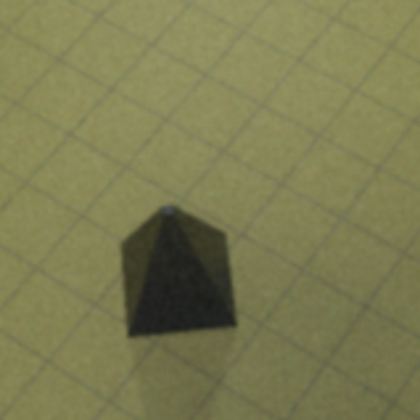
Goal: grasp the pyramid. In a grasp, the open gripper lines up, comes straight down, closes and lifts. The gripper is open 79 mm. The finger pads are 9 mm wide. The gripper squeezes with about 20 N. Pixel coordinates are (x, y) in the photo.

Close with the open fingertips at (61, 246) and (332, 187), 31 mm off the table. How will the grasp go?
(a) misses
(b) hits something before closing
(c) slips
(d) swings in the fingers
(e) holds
e
